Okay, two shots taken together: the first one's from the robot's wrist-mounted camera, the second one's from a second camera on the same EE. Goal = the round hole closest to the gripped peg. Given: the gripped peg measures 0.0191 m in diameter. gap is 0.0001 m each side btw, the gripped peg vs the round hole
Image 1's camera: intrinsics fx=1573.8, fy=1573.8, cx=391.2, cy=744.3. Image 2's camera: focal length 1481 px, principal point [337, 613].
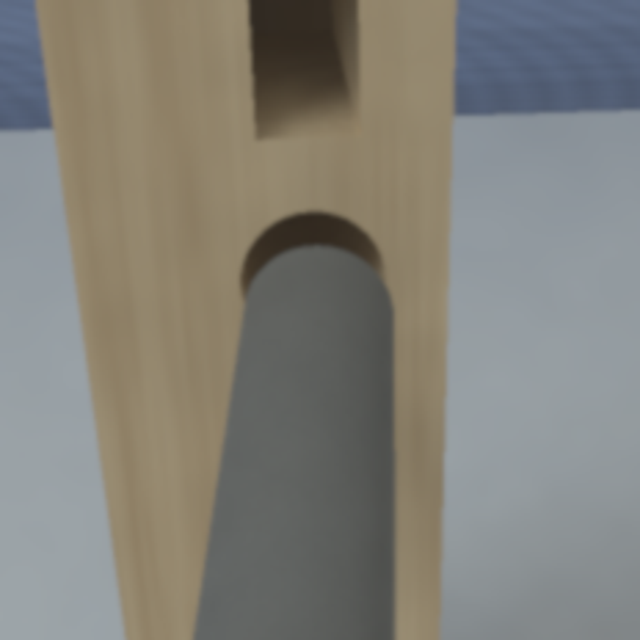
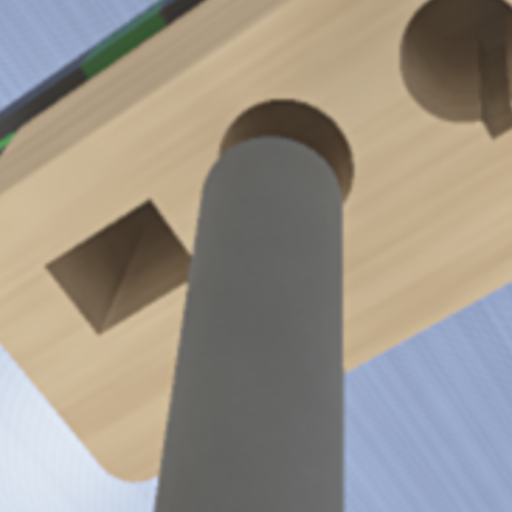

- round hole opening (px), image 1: [313, 282]
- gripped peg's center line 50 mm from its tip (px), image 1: [303, 532]
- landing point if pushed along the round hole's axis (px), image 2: [279, 171]
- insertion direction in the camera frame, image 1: [-0.11, -0.66, 0.75]
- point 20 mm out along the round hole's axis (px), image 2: [271, 222]
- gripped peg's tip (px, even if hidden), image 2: [272, 199]
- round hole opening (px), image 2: [285, 168]
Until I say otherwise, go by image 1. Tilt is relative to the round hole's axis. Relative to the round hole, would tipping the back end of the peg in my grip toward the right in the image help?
Yes
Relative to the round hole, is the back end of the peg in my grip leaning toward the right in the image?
No
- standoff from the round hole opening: 10.9 mm
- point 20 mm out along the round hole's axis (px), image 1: [325, 352]
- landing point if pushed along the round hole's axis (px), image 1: [313, 275]
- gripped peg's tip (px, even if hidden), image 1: [319, 312]
